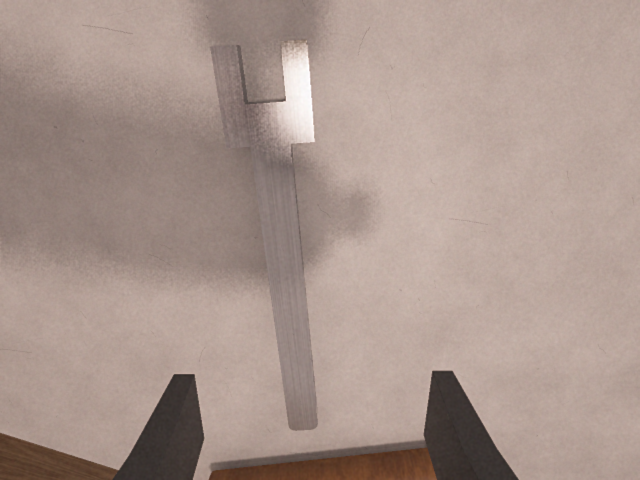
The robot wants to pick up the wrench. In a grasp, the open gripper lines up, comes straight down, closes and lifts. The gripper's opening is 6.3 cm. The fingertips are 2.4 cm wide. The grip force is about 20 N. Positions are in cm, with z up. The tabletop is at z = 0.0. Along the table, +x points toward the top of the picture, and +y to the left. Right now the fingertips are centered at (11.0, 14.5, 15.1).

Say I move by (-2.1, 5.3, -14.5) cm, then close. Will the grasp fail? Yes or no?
Yes
